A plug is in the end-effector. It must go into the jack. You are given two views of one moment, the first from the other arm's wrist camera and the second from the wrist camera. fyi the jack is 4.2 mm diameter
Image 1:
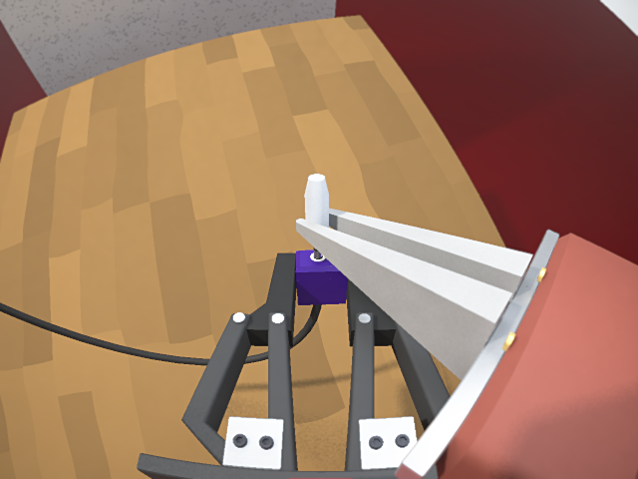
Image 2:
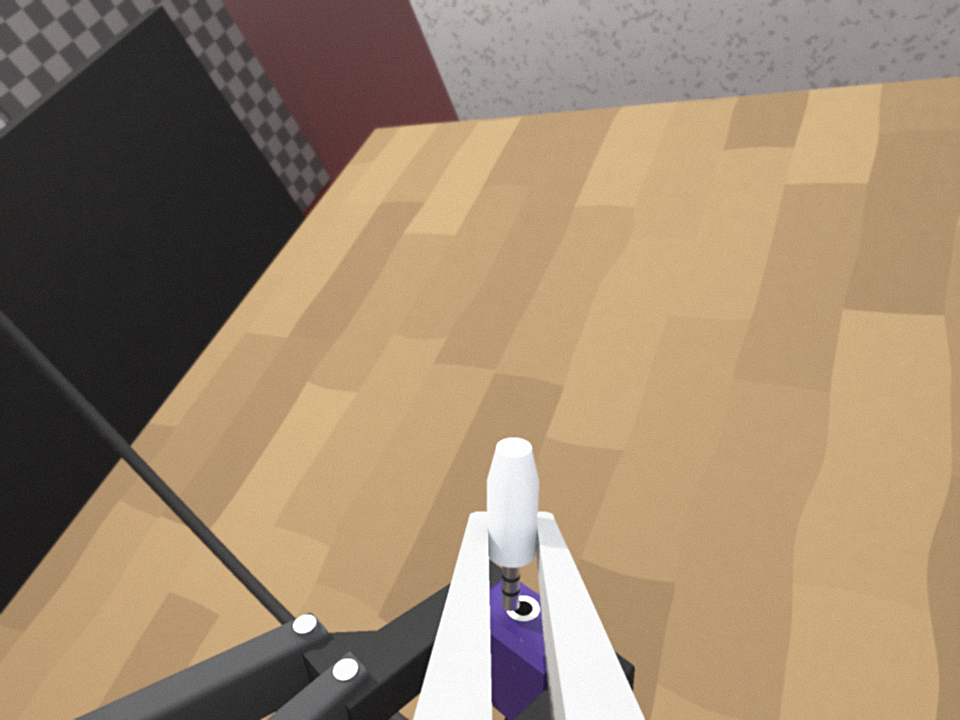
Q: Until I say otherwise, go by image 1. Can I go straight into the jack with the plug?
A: No. Shift the plug 3.5 mm away from the viewer. Then push it straight in.
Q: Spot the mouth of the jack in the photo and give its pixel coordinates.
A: (318, 256)
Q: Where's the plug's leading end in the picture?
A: (317, 256)
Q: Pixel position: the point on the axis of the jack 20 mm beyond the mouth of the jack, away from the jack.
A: (317, 217)
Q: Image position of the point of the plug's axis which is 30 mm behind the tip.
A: (316, 193)
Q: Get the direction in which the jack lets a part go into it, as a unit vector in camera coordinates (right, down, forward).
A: [0.00, 0.82, 0.58]
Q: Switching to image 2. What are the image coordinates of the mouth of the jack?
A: (522, 608)
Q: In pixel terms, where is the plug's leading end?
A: (510, 606)
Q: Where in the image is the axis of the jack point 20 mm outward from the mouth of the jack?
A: (525, 528)
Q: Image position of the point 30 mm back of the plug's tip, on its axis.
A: (513, 479)
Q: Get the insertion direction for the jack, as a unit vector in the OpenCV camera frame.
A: [0.00, 0.91, 0.42]
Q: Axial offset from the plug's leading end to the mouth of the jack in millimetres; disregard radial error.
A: 2.7 mm
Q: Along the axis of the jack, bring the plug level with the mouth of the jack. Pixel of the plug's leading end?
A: (510, 616)
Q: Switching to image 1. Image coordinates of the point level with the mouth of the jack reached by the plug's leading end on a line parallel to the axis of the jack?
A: (317, 261)
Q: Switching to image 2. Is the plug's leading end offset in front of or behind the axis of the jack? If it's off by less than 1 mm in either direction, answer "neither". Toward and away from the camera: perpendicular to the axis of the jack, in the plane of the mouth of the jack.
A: In front
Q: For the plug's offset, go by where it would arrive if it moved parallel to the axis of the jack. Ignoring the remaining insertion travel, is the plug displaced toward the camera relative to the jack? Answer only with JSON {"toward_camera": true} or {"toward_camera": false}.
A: {"toward_camera": true}
